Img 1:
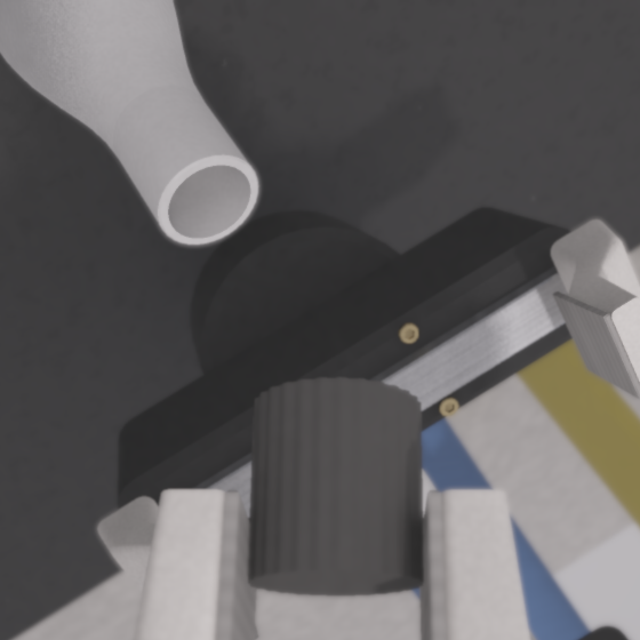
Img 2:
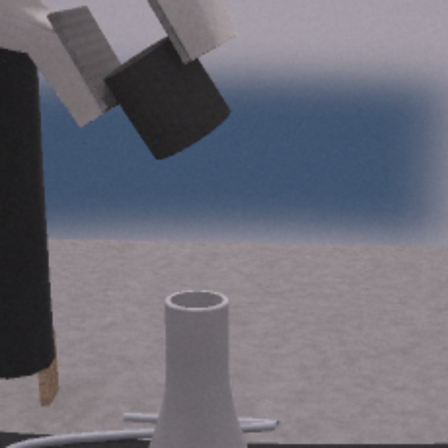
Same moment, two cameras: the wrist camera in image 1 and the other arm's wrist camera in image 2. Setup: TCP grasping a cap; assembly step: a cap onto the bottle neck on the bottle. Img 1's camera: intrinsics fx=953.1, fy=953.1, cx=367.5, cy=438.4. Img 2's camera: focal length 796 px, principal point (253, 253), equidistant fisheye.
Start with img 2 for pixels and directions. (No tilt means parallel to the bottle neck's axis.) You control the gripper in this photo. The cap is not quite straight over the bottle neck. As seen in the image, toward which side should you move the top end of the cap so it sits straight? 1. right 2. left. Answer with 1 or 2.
1

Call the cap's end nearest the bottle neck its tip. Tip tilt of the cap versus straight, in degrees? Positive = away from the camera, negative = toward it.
+6°

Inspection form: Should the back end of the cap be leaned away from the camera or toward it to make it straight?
The back end should be leaned 6° away from the camera.
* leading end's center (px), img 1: (337, 407)
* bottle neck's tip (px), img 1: (210, 202)
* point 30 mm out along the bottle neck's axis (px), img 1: (311, 353)
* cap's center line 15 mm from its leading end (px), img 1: (336, 530)
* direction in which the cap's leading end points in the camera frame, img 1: [0.00, -0.96, 0.30]
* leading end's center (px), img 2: (192, 134)
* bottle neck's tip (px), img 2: (196, 299)
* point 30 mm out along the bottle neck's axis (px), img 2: (196, 172)
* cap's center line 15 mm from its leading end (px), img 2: (156, 78)
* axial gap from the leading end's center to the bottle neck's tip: 39 mm
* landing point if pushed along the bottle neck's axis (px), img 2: (193, 299)
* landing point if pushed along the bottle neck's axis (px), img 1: (204, 206)
